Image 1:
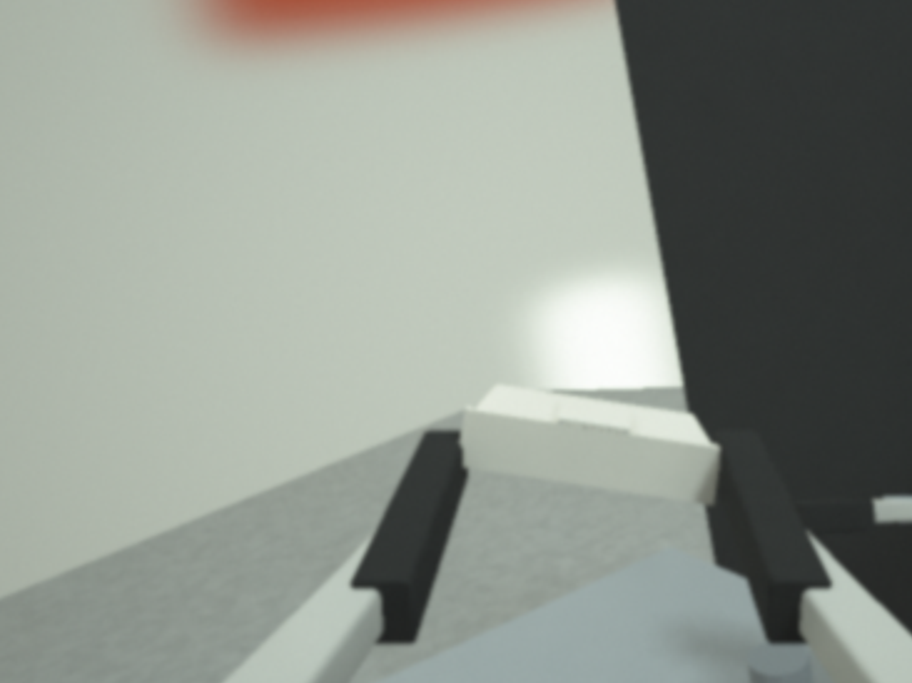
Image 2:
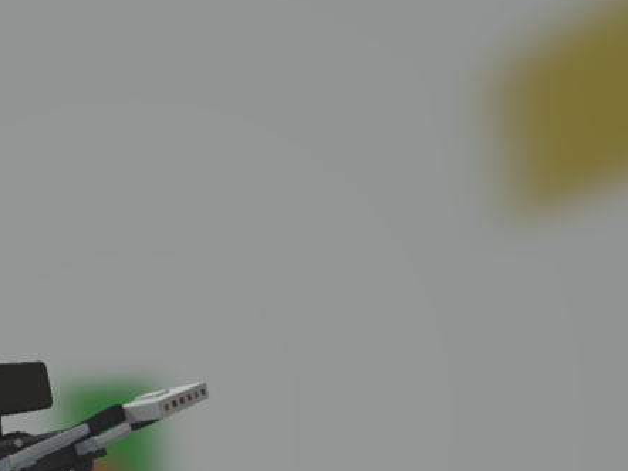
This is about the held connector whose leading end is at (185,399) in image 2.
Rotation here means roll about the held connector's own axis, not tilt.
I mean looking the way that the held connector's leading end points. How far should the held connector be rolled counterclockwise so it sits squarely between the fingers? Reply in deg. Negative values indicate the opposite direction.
9

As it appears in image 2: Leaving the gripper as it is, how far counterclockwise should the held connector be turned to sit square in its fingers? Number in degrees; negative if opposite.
-9

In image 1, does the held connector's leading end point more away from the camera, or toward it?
away

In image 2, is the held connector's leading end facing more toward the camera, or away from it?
toward

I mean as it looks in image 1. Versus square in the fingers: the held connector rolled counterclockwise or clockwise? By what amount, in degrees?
clockwise, 9 deg
